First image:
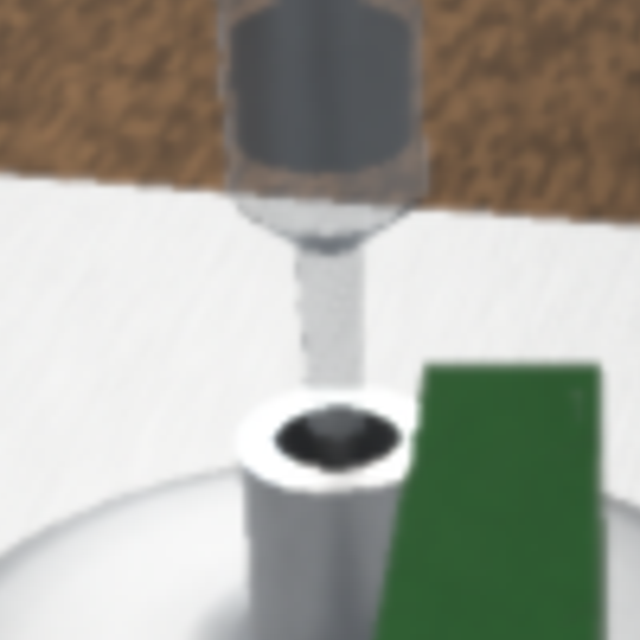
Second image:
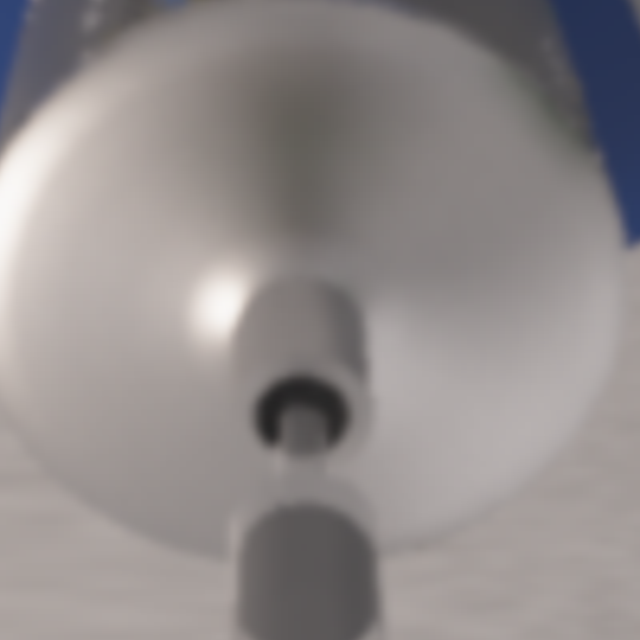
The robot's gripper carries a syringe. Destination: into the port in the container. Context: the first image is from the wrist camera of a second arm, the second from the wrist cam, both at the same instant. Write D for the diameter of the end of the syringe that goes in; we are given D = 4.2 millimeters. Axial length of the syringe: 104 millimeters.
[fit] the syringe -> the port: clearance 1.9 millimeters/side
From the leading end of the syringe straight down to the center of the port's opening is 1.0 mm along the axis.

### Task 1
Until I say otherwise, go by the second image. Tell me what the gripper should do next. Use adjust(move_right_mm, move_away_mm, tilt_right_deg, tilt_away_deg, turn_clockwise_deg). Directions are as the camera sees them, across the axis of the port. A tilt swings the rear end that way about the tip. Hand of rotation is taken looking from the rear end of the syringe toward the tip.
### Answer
adjust(0.0, 0.0, 0, 0, 0)
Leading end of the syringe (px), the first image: (337, 422)
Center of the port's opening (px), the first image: (337, 437)
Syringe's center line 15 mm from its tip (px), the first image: (327, 192)
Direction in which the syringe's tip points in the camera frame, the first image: [-0.02, 0.85, 0.53]
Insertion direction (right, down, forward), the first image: [-0.02, 0.85, 0.53]
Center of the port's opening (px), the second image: (301, 416)
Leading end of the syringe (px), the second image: (302, 423)
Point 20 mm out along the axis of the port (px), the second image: (306, 562)
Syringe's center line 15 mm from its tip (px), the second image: (305, 531)
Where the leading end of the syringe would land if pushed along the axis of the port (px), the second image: (301, 416)
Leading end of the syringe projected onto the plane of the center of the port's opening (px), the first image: (337, 437)
